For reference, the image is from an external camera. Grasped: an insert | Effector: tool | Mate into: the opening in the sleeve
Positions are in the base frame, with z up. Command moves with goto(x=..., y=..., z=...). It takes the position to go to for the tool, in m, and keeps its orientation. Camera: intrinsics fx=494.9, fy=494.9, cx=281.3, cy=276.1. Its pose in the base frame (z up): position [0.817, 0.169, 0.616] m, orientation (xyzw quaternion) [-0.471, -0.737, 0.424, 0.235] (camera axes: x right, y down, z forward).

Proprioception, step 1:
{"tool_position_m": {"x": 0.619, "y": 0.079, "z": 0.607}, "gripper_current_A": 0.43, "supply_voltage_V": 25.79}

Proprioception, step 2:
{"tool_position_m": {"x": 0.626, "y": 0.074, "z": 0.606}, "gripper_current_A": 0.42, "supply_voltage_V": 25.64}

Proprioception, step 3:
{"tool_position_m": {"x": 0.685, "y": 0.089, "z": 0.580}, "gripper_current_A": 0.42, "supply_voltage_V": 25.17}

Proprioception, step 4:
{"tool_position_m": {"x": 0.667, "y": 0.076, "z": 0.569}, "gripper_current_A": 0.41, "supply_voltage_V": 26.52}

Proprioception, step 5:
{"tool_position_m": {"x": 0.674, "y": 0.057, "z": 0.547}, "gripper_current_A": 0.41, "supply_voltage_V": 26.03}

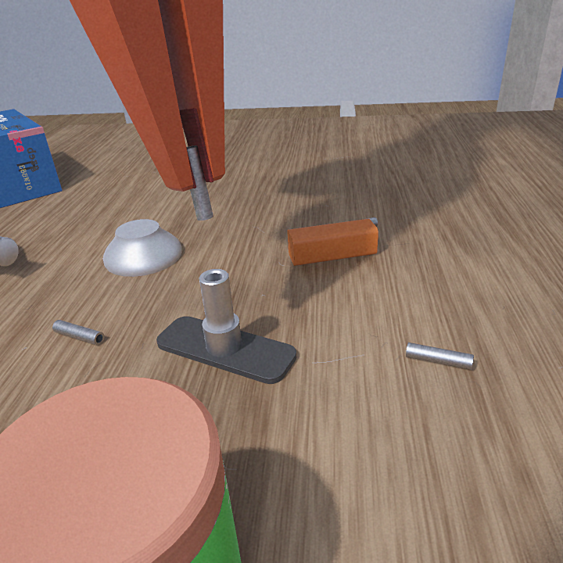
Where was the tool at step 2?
{"x": 0.626, "y": 0.074, "z": 0.606}

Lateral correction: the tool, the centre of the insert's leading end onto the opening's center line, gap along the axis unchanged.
goto(x=0.674, y=0.057, z=0.547)
